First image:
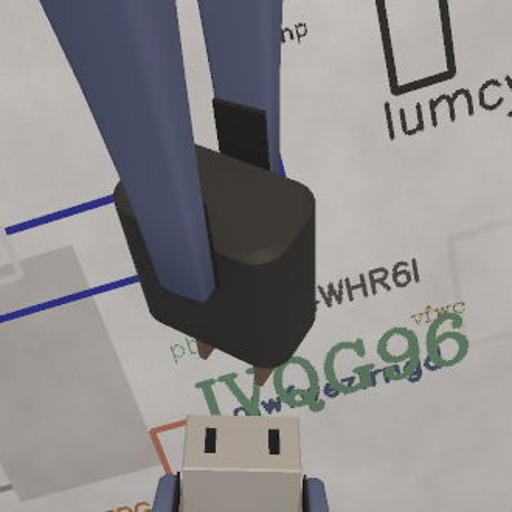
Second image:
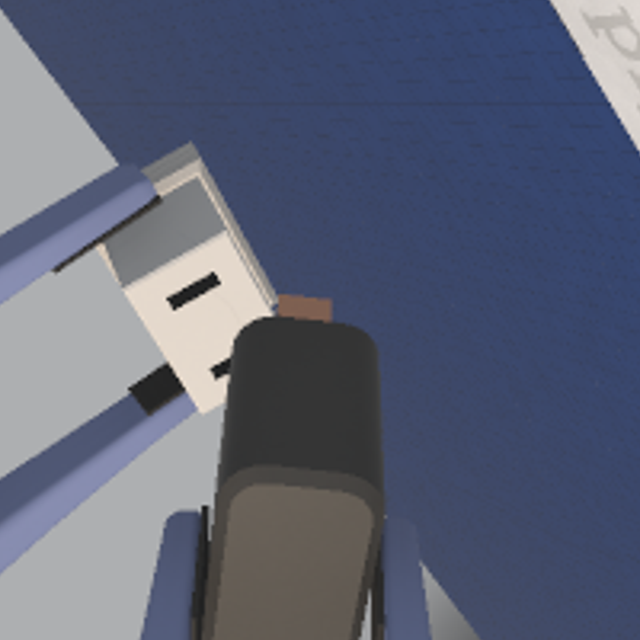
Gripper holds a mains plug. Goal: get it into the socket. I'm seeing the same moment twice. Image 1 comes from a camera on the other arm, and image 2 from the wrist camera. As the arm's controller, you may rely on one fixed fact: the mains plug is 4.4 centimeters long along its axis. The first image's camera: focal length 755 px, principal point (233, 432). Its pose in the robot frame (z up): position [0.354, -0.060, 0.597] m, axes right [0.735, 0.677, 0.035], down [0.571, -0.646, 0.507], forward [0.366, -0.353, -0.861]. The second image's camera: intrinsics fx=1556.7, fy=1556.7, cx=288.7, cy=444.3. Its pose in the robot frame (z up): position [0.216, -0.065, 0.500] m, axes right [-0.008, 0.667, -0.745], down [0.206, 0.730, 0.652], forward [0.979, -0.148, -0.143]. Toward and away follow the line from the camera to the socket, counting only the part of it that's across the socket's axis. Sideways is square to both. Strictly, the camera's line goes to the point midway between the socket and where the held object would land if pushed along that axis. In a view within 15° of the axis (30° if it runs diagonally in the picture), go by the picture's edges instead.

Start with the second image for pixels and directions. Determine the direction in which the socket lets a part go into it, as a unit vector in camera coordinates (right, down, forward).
[-0.28, -0.56, 0.78]

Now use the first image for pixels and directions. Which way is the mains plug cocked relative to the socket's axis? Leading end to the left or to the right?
right

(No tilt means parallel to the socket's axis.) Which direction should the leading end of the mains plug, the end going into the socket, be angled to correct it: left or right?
left

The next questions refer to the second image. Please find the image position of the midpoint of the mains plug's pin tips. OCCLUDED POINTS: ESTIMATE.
(298, 344)

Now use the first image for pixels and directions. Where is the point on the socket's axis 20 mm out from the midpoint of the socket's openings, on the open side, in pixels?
(244, 364)

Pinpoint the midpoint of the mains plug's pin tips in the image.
(239, 360)

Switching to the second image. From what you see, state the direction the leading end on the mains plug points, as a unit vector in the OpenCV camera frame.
[0.02, -0.60, 0.80]

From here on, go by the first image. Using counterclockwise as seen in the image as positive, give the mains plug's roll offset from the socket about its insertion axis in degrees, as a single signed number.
-31

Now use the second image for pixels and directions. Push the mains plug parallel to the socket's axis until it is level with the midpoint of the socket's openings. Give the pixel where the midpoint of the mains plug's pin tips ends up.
(267, 290)

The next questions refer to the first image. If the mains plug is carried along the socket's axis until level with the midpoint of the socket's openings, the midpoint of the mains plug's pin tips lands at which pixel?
(238, 412)

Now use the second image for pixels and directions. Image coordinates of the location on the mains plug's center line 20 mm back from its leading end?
(294, 442)

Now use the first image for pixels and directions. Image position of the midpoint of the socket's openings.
(242, 441)

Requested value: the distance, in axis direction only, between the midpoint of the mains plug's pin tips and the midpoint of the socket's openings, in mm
13.9

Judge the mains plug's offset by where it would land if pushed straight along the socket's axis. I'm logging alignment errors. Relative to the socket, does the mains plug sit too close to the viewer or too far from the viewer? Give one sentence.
It sits too far from the viewer.

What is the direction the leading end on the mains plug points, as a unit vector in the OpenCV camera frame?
[0.10, 0.46, 0.88]

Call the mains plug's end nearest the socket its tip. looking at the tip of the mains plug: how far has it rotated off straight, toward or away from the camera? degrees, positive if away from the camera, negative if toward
+17°

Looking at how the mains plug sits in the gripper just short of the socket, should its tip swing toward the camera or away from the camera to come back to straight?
Its tip should swing 17° toward the camera.

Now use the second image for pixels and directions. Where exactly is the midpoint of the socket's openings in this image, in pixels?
(215, 327)

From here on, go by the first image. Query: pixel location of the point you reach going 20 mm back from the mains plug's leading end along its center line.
(228, 297)
